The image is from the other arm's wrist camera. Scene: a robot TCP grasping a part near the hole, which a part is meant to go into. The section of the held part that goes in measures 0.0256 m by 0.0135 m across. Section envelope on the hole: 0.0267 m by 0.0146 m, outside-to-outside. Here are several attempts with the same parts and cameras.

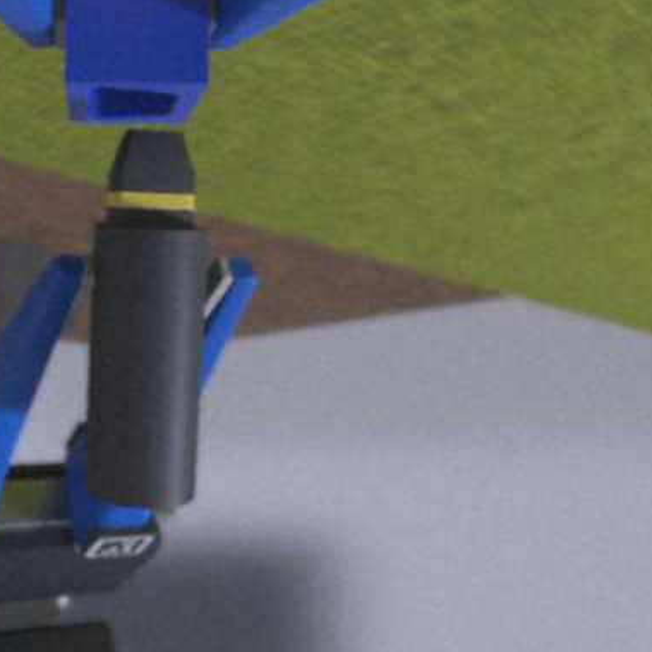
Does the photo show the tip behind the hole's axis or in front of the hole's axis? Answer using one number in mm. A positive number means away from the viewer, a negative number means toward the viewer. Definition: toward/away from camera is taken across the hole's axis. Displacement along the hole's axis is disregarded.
-0.6

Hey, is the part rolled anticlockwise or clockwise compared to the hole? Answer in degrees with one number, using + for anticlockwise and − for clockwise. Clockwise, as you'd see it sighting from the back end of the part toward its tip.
-1

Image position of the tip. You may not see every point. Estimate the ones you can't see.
[152, 133]

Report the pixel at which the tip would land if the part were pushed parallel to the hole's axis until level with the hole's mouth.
[152, 104]

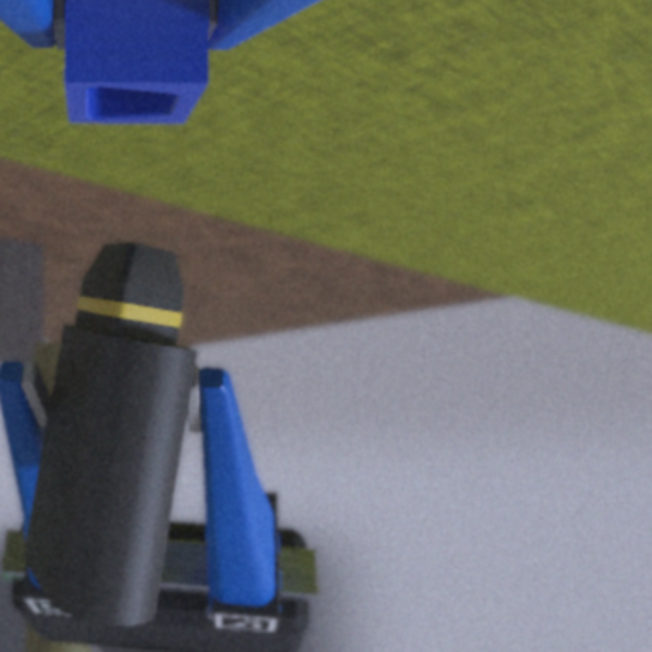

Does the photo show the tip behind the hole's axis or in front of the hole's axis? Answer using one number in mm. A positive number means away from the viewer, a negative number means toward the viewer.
+5.1

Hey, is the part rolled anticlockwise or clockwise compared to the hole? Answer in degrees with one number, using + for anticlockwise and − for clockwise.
-15

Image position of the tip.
[141, 247]

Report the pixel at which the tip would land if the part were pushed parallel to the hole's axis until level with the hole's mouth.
[142, 111]

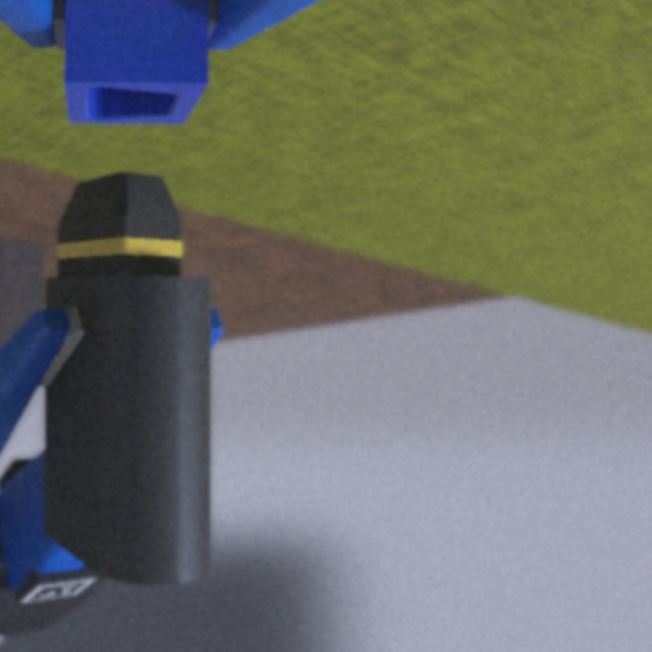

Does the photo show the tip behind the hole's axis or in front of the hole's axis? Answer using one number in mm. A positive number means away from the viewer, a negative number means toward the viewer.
-8.4

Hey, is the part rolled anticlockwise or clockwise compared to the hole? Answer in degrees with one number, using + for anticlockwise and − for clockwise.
-24

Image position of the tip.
[122, 179]

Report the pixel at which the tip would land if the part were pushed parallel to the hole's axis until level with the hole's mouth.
[123, 94]

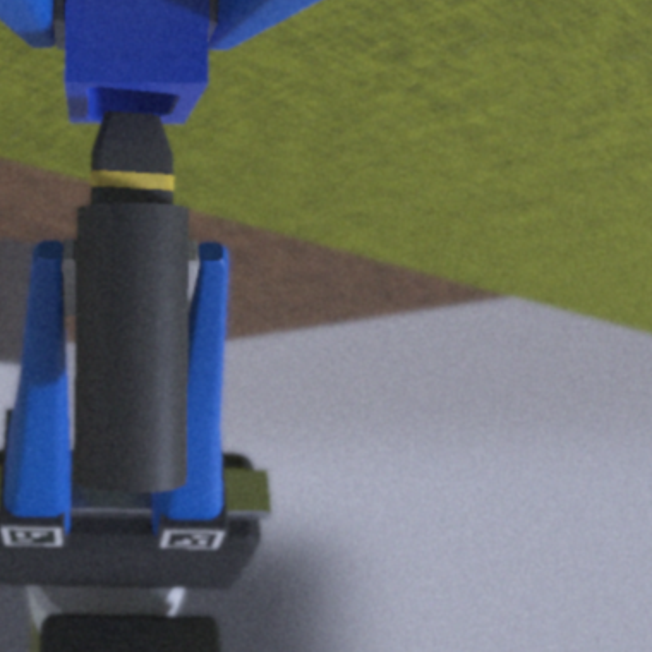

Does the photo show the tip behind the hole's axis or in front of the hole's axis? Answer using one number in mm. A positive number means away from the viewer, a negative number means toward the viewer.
0.0

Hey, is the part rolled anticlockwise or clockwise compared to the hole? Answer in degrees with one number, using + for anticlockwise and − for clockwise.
0

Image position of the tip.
[130, 121]

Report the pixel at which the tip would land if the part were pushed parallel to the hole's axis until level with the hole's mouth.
[130, 105]

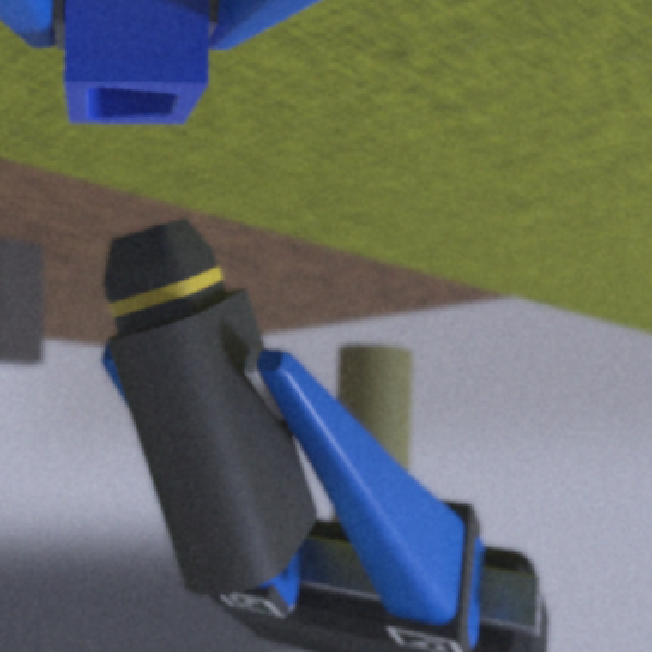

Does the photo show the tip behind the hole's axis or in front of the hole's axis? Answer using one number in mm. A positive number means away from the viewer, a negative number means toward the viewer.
+5.8

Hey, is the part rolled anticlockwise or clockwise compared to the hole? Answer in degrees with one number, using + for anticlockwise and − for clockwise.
+30

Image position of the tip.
[152, 227]

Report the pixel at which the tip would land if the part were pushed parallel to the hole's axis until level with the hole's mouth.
[153, 111]

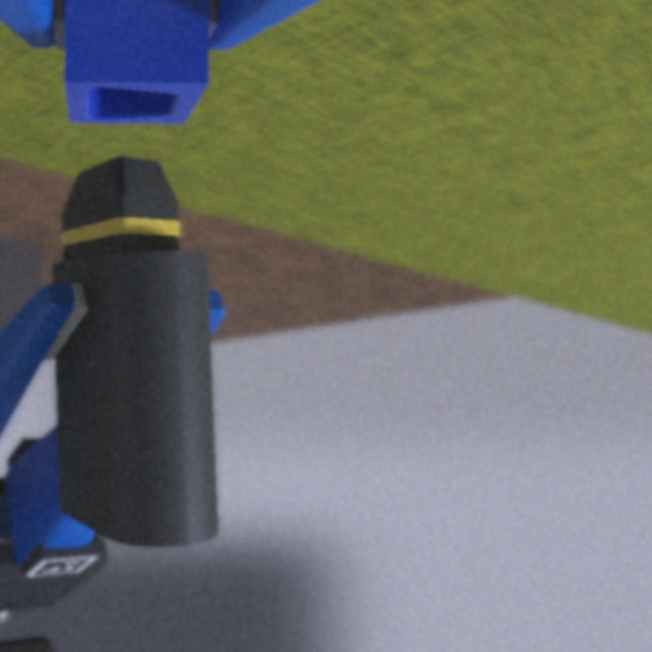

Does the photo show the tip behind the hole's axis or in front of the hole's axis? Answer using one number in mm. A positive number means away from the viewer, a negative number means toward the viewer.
-1.7

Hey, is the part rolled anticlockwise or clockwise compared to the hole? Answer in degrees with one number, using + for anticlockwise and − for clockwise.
-22

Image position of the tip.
[121, 166]

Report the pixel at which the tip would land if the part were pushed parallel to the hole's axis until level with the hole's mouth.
[121, 103]

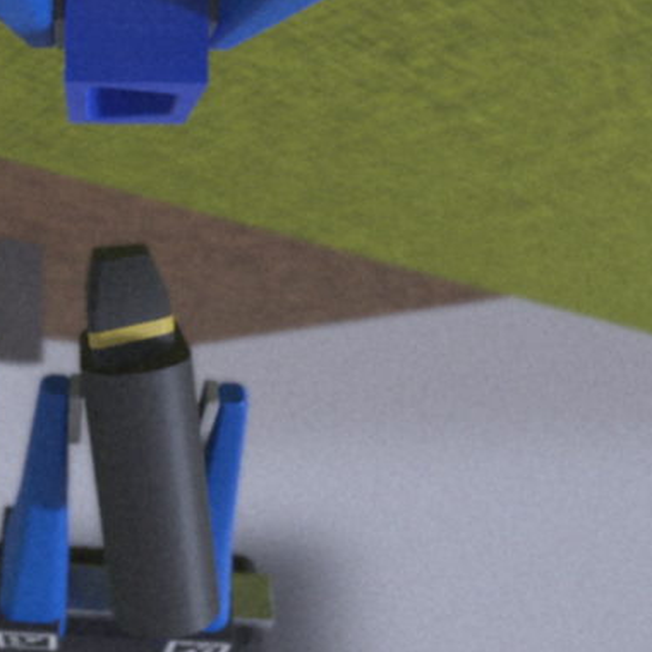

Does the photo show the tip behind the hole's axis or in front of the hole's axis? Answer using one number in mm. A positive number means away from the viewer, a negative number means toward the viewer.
-3.8

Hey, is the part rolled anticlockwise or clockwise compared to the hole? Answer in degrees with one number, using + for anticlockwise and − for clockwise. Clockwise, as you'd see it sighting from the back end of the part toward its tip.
0

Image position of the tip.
[120, 251]

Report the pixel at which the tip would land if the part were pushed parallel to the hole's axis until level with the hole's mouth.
[121, 100]

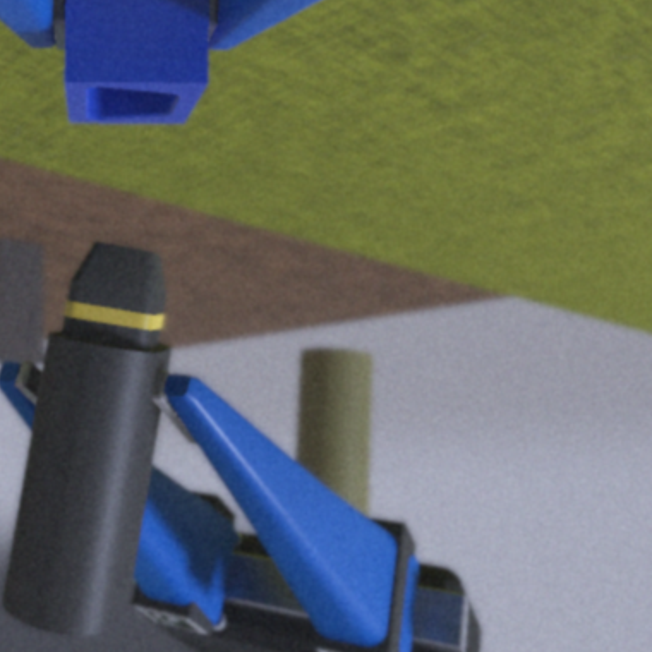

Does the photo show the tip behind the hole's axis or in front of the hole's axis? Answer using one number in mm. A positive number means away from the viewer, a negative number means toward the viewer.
-0.4

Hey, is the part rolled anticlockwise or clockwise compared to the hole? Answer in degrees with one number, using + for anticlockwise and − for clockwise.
+12

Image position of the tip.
[130, 248]

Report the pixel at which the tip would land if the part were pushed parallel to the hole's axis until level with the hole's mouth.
[131, 104]
